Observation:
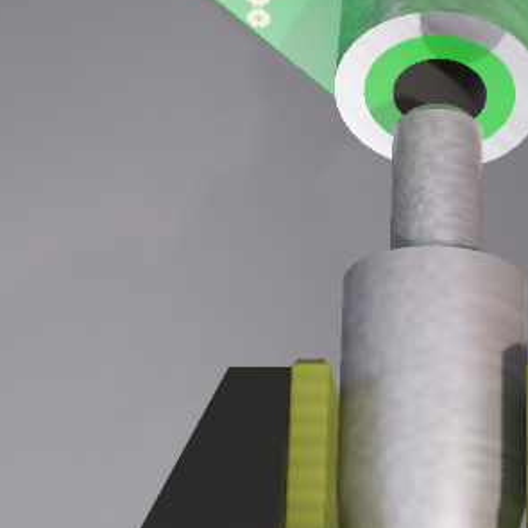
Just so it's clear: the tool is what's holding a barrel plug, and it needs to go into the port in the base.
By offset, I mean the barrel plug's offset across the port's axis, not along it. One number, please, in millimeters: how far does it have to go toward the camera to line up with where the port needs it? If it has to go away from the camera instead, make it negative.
-1.1 mm
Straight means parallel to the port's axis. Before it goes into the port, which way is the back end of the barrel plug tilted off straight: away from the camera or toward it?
The back end is tilted 18° away from the camera.
